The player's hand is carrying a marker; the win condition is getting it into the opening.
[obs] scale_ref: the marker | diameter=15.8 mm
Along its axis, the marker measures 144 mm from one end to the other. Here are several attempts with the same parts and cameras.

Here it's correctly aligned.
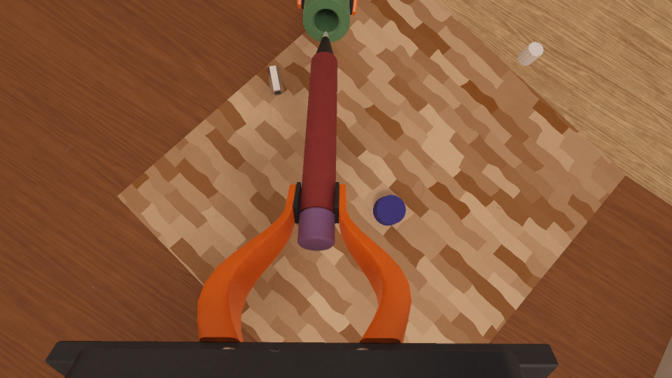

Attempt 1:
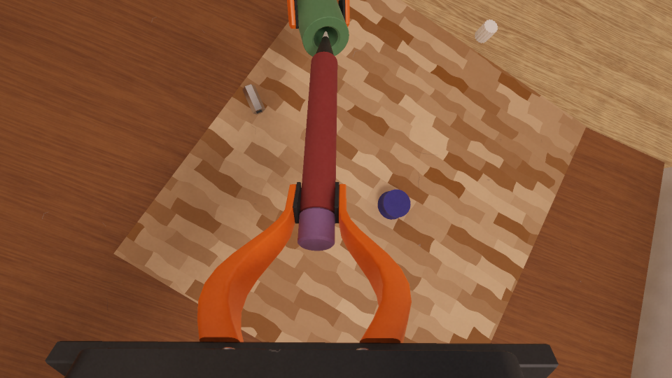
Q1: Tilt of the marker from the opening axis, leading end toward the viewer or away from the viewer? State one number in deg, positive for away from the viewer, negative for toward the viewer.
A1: +5

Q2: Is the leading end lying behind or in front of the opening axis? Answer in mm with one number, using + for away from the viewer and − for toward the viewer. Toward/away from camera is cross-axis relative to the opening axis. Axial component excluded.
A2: -5.2

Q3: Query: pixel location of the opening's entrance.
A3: (326, 39)

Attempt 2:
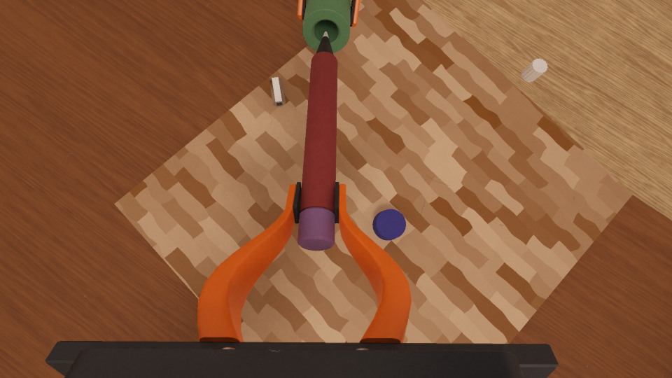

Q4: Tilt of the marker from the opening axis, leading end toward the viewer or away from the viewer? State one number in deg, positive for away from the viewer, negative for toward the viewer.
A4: -2

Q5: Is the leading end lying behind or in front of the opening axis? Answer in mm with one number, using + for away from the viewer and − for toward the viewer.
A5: -2.7

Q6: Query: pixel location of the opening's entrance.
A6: (326, 33)

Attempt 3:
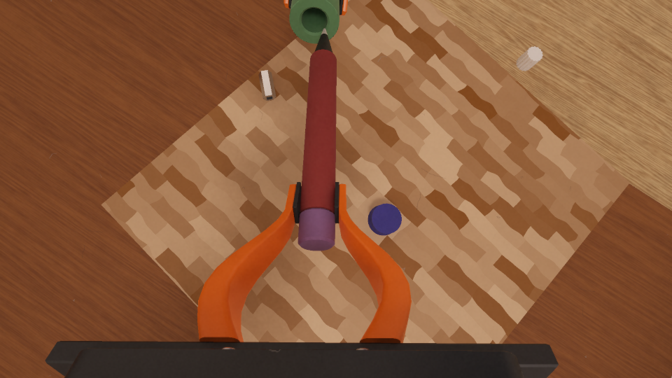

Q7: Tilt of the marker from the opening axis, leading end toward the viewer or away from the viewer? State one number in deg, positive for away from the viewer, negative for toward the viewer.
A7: -2

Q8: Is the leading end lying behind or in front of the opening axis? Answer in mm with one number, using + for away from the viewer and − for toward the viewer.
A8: +4.2

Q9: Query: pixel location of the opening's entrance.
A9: (314, 21)

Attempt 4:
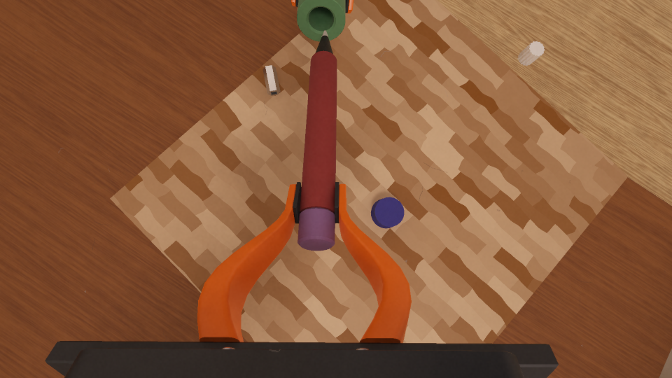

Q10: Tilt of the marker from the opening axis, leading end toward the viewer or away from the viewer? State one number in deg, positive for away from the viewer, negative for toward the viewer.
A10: 0

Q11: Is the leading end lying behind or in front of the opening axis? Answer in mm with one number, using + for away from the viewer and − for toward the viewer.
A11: +3.7

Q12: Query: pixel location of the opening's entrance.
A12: (321, 20)

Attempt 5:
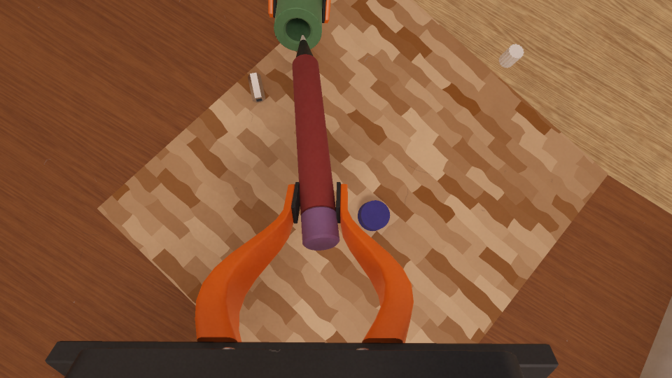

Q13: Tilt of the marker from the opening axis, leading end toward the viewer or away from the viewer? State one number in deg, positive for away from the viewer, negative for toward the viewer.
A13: +2

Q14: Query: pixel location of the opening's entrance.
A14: (298, 31)

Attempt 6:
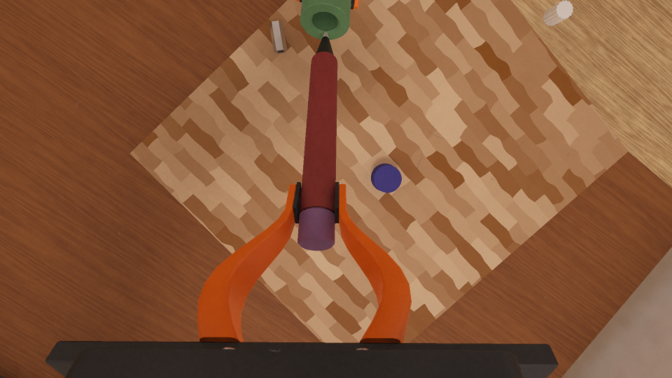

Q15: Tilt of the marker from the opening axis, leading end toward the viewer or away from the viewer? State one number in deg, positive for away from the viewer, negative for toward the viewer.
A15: +16

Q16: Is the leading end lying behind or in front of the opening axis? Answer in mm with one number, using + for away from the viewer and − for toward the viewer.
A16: +5.3

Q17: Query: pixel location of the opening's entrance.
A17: (324, 23)

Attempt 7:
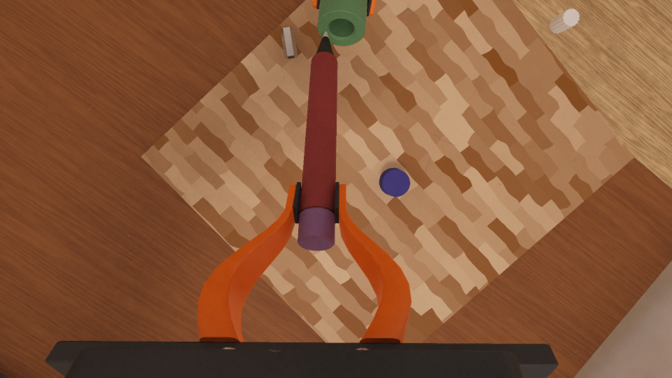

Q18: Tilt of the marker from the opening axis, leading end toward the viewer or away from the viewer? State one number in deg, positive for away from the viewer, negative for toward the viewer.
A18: +15

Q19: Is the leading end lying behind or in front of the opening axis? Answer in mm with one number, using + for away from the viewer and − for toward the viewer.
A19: +1.0

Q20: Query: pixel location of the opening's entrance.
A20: (341, 29)
